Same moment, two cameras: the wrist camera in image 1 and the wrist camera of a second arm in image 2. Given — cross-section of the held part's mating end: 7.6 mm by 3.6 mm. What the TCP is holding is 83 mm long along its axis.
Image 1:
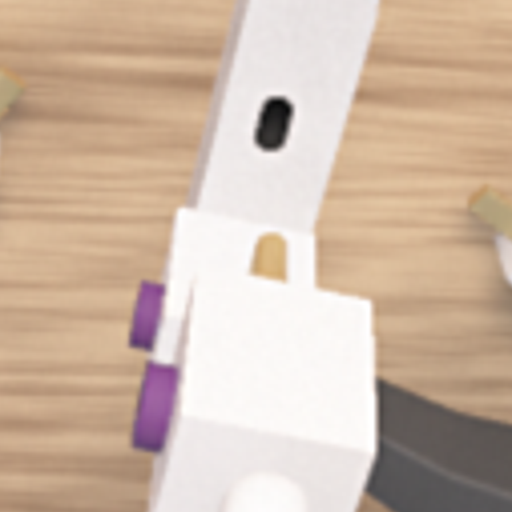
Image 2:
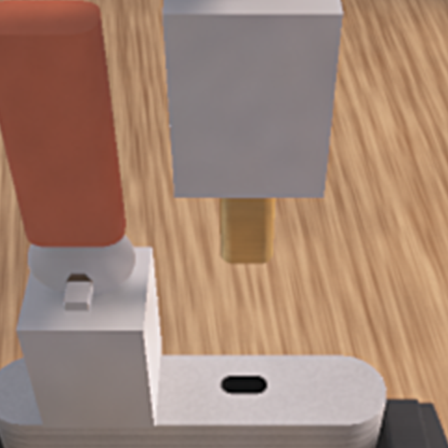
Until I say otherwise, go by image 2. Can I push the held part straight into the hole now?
Yes. It's lined up and straight, so push it straight in.
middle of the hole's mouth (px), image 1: [273, 124]
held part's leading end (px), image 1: [267, 258]
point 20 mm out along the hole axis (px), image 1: [269, 212]
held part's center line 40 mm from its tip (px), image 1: [256, 501]
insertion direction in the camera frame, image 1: [-0.02, -0.63, 0.78]
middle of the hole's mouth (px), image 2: [244, 384]
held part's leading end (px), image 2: [246, 255]
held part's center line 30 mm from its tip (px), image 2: [249, 65]
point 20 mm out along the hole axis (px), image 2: [245, 302]
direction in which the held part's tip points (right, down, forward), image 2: [0.00, 0.68, 0.73]
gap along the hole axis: 29.5 mm
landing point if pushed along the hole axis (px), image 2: [244, 384]
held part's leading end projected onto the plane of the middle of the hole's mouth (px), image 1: [273, 124]

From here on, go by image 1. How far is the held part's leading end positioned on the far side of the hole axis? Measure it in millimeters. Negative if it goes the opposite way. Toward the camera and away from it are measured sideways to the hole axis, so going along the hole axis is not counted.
0.0
